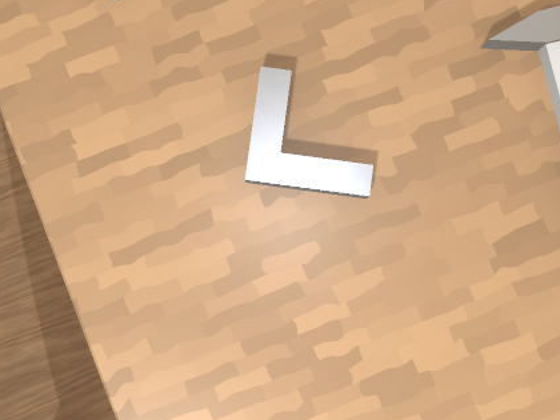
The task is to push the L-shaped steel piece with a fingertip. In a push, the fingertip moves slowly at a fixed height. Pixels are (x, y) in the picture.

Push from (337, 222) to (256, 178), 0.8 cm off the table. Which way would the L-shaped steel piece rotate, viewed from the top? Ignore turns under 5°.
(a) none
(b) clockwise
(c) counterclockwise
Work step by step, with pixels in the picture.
In the picture, it goes mostly left.
The center of mass is at (293, 149).
The push's line passes below the center of mass.
Pushing left, below the center of mass, turns it clockwise.
Answer: b
